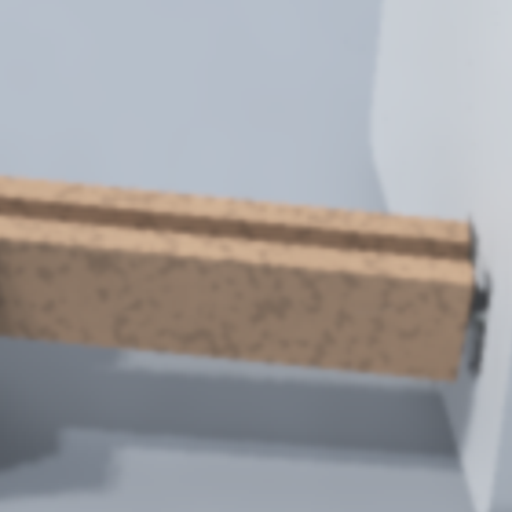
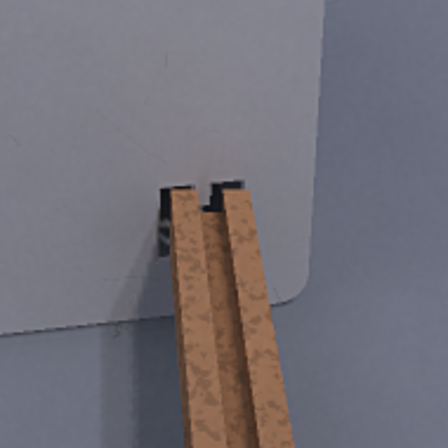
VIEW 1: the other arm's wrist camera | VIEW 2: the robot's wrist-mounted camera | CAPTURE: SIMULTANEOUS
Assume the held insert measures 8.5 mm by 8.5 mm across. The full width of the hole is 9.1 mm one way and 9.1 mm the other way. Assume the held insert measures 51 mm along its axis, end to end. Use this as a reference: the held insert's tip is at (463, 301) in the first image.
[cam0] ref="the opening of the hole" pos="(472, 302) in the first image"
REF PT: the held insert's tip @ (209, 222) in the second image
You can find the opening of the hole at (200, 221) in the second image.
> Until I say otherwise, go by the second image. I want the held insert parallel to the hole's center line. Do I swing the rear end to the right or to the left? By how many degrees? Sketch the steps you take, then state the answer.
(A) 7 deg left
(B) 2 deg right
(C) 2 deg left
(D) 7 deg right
Tip at (209, 222)
20 mm back along its center line: (228, 378)
If it were straight, that would be at (257, 384)
The difference has a component of 25.8 px to the left
At about 10.8 px/mm, that's 25.8 / 10.8 = 2.4 mm
Its rear end leans asin(2.4 / 20) = 7° that way, so its tip points to the right
=> D
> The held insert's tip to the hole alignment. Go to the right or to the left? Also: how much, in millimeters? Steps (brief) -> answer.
Tip at (209, 222), hole at (200, 221)
Gap along the axis ≈ 0.9 mm
Pushed straight in, it lands at (207, 216)
Its miss has a component of 7.8 px to the right
Scale that way ≈ 9.16 px/mm
Offset = 7.8 / 9.16 = 0.9 mm
=> left, 0.9 mm
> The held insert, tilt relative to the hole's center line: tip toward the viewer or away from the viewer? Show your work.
If it were straight, the held insert would be seen about 44° from end-on
It's seen about 40° from end-on
Its rear end leans 44 - 40 = 4° toward the viewer, so its tip points away from the viewer
=> away
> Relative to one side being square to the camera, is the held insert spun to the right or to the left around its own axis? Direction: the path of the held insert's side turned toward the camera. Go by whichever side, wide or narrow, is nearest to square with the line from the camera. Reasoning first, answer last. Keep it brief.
Across its tip, its midline runs from (170, 222) to (248, 222)
Square to the camera, that would run from (170, 226) to (247, 217)
So it's rolled about 7° to the right
=> right
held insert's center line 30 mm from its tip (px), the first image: (52, 260)
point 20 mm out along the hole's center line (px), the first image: (200, 306)
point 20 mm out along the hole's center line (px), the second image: (247, 381)
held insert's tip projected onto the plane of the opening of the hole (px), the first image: (475, 301)
